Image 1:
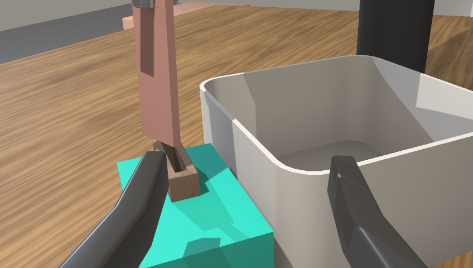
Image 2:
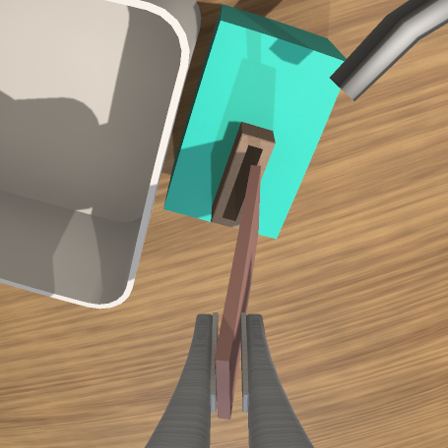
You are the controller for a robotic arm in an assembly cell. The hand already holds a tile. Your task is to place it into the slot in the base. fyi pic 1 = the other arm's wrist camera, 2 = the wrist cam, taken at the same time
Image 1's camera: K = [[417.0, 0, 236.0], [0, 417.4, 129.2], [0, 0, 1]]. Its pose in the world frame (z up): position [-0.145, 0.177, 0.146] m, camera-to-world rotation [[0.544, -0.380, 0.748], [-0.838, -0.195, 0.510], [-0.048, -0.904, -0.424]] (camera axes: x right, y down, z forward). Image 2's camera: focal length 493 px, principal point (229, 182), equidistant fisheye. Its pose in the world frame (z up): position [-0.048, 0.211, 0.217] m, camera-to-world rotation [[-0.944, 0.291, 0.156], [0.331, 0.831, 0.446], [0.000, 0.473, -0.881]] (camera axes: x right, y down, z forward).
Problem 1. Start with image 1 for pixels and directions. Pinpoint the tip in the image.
(160, 139)

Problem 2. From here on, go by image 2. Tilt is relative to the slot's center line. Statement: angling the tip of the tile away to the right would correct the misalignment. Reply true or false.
false

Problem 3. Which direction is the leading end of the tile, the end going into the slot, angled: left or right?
right

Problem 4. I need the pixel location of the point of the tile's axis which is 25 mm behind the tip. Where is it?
(247, 247)

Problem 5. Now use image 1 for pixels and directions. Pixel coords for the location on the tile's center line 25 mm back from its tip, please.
(156, 82)

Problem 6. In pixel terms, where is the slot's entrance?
(173, 154)

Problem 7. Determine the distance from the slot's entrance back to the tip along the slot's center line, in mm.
8.7

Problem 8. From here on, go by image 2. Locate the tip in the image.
(255, 199)

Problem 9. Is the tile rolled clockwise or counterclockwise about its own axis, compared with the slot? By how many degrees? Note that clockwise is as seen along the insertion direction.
17 degrees counterclockwise

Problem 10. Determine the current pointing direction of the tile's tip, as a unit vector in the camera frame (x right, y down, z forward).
[0.14, -0.58, 0.80]

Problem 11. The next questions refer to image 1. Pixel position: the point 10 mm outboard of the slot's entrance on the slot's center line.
(170, 134)

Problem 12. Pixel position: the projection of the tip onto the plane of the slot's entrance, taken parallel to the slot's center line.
(162, 157)

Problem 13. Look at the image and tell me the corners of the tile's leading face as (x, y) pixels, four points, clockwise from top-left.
(142, 133), (148, 132), (180, 146), (173, 147)

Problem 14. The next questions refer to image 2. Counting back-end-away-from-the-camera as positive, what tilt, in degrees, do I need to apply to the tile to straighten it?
-7 degrees

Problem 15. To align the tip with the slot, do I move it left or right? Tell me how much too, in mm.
4.4 mm left

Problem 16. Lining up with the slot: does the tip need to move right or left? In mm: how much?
4.4 mm left

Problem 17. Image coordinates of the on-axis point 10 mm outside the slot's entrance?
(242, 198)

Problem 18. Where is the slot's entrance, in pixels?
(241, 184)

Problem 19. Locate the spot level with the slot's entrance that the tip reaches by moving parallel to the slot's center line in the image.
(254, 188)

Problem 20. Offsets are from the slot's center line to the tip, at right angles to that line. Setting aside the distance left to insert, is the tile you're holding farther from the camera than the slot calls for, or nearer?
Farther

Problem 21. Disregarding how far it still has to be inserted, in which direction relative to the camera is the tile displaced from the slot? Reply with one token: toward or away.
away
